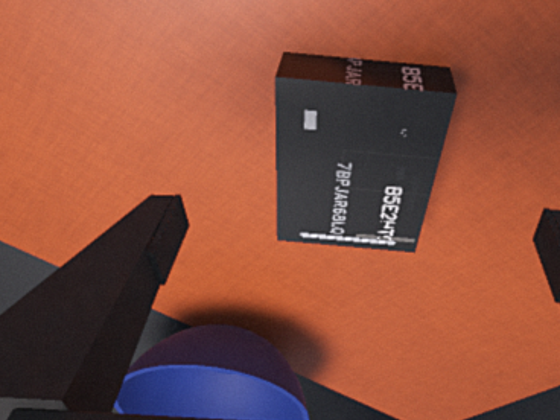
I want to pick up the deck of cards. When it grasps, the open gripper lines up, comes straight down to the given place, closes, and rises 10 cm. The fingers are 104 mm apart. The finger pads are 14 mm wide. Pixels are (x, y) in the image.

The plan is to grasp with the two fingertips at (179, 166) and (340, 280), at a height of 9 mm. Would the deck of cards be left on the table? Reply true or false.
true
